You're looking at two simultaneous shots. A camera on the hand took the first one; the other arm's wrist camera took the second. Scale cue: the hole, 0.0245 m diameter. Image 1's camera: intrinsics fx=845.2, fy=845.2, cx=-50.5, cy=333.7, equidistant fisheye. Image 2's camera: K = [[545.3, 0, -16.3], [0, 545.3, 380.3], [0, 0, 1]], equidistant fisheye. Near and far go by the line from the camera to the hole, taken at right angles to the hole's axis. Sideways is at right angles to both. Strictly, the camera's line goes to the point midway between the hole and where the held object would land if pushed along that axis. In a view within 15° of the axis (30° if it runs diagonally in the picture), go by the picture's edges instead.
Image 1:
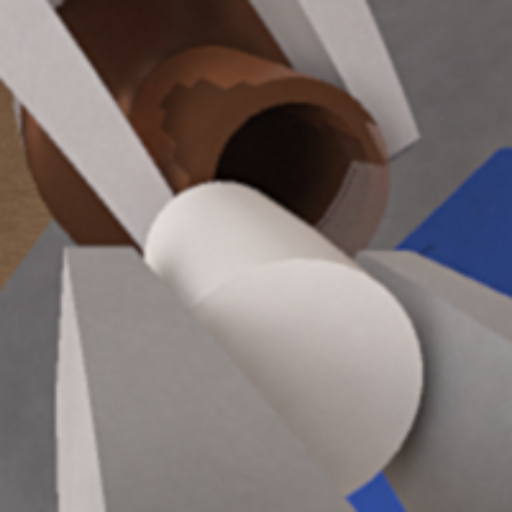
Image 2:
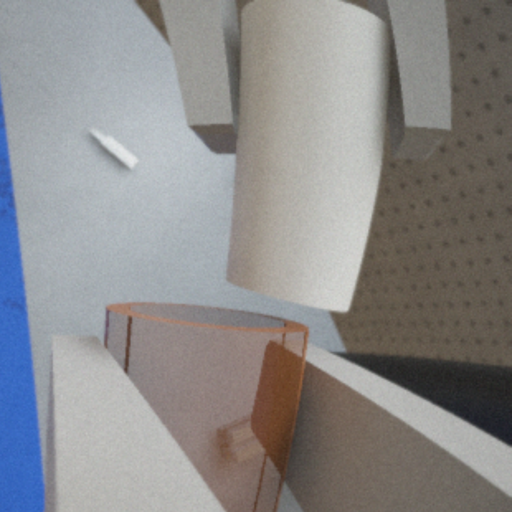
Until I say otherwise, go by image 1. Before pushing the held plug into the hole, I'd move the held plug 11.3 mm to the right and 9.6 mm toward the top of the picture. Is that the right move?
No. Swing the held plug's rear end 7 deg to the right and 3 deg toward the bottom of the picture, pivoting on its tip. Then make that move, and push it straight in.
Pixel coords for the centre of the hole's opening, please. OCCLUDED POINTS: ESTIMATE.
(293, 186)
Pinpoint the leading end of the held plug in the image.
(219, 257)
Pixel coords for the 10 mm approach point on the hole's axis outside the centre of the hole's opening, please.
(318, 206)
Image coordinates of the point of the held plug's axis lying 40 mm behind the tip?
(281, 374)
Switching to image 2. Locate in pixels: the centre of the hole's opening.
(207, 314)
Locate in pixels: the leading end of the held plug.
(287, 293)
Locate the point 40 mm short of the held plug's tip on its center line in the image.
(316, 53)
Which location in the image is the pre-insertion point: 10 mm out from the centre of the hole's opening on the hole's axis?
(212, 248)
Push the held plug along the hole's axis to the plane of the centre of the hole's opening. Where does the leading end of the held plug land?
(284, 319)
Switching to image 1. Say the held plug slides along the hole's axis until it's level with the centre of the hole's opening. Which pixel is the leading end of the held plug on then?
(212, 247)
